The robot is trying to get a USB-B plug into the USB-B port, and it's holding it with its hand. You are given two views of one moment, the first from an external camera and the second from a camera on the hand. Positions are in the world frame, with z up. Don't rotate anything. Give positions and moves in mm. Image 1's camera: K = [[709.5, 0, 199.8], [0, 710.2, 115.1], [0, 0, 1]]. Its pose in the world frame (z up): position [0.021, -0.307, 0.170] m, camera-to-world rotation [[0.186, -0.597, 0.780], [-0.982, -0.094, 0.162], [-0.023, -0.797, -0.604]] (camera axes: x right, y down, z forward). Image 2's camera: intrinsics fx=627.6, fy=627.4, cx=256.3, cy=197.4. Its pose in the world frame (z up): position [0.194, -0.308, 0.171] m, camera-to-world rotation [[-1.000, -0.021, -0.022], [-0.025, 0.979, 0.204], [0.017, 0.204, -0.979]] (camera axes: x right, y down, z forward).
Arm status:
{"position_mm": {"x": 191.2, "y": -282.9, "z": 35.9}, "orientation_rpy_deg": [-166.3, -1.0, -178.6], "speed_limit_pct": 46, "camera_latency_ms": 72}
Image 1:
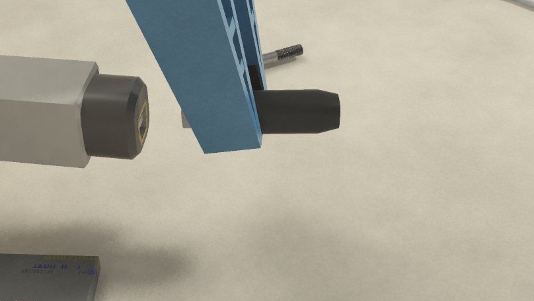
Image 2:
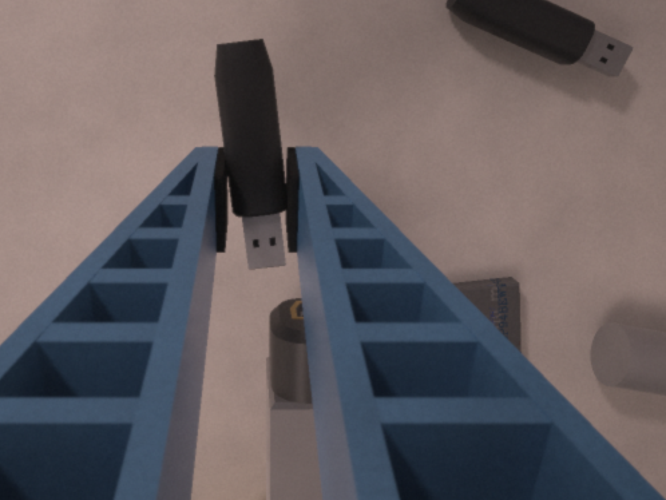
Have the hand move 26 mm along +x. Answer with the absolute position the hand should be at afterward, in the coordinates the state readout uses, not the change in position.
{"x": 217.2, "y": -282.9, "z": 35.9}
